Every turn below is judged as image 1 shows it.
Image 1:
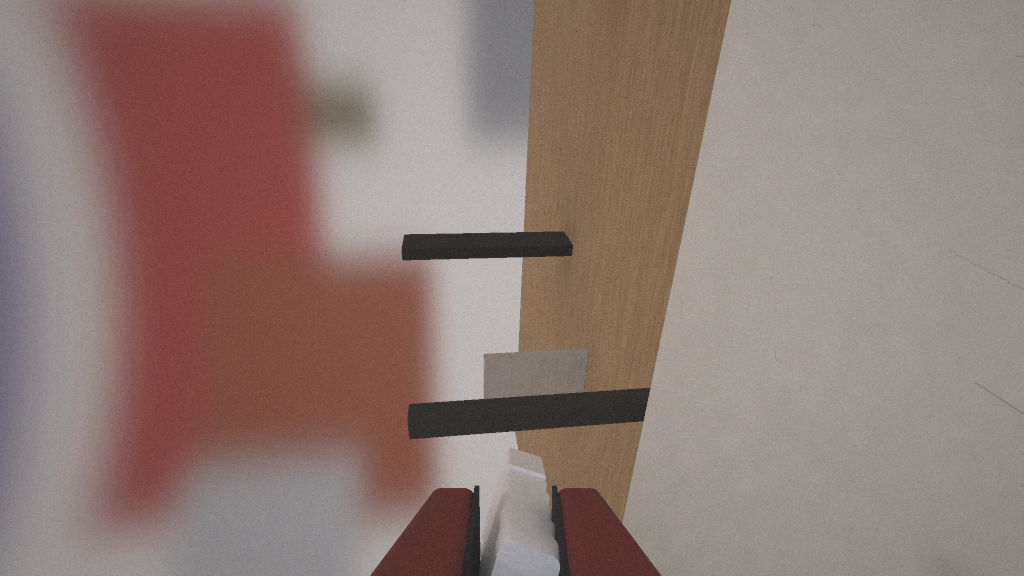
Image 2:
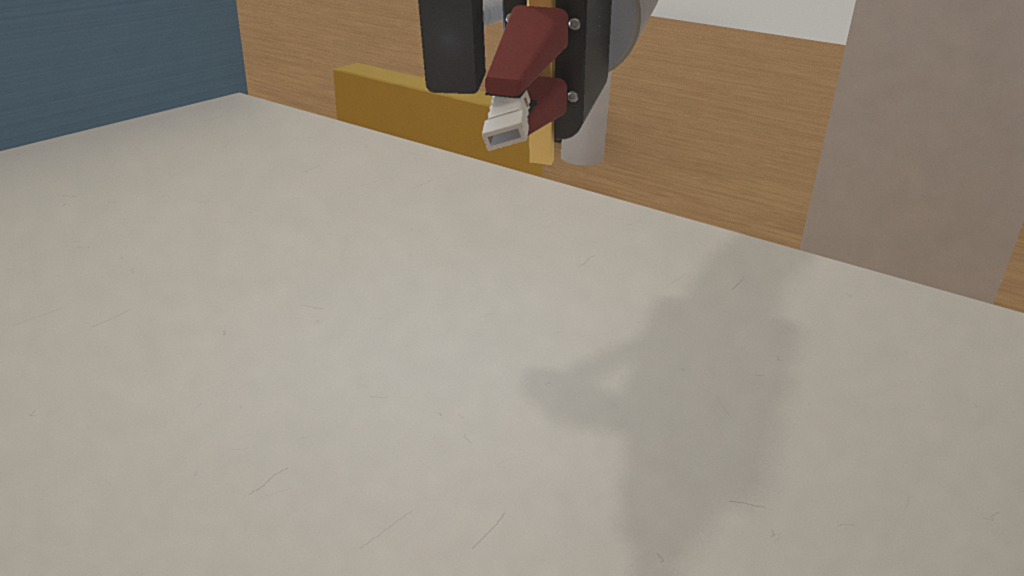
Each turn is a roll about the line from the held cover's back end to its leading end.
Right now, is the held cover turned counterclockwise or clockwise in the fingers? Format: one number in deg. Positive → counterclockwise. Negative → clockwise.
-18
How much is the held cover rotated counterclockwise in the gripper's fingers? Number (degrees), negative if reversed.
-18
